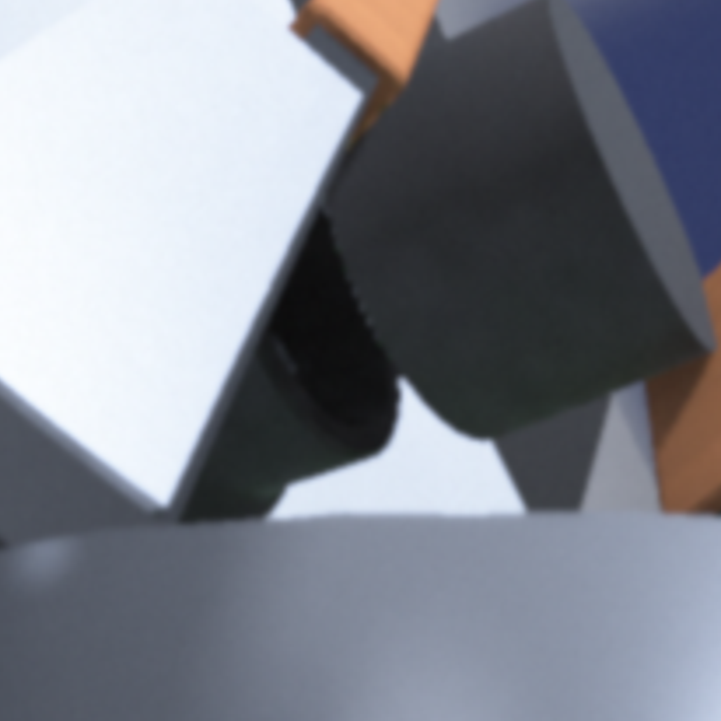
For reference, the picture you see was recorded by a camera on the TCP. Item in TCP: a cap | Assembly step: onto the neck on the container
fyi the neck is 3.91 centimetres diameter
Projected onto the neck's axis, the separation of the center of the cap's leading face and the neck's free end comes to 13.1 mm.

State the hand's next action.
It's lined up and straight, so slide it straight on.
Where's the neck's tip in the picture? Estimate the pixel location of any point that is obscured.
x=322, y=302
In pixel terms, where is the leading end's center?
x=419, y=263
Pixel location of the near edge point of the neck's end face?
x=255, y=328
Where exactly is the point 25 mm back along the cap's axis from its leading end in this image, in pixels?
x=618, y=177
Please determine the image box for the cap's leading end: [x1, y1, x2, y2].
[316, 91, 506, 442]
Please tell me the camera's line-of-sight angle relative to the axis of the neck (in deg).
66.1°
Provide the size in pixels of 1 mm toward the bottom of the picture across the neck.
8.4
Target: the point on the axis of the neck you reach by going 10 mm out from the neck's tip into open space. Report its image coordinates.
x=395, y=272
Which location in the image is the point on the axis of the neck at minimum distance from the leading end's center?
x=419, y=262
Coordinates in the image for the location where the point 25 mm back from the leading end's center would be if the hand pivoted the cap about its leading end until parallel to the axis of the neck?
x=618, y=178
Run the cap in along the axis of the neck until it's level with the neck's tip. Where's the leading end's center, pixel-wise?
x=323, y=303
